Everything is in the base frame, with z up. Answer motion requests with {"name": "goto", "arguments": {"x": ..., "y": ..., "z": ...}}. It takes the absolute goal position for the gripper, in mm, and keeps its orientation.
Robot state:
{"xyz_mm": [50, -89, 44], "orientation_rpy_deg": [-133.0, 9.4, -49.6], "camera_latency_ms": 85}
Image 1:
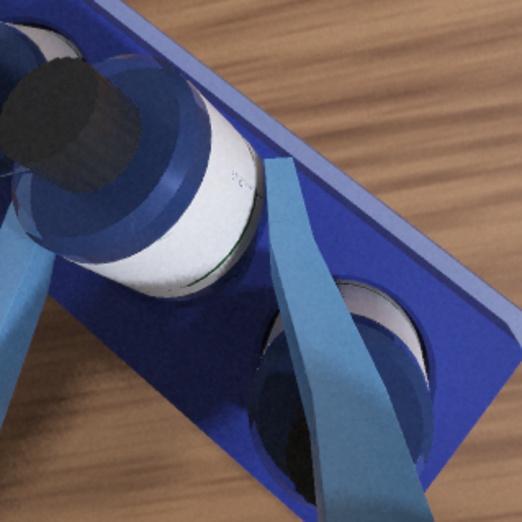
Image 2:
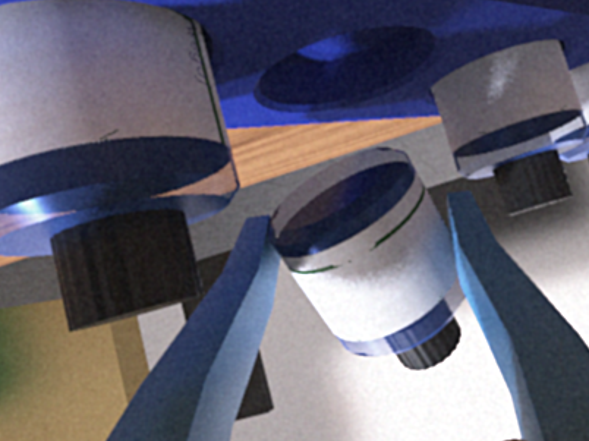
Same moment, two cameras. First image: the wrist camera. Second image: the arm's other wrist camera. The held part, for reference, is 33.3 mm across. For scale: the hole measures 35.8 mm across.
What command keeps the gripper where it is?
{"name": "goto", "arguments": {"x": 50, "y": -89, "z": 44}}
